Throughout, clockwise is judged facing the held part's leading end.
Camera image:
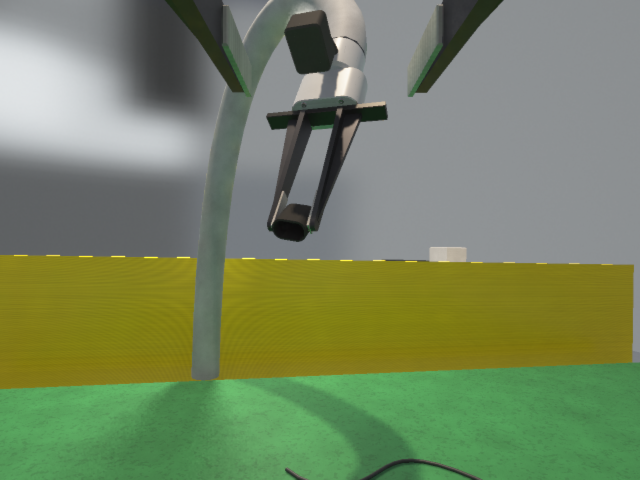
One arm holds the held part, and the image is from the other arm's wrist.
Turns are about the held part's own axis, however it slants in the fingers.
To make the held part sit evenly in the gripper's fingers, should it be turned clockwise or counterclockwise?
Counterclockwise
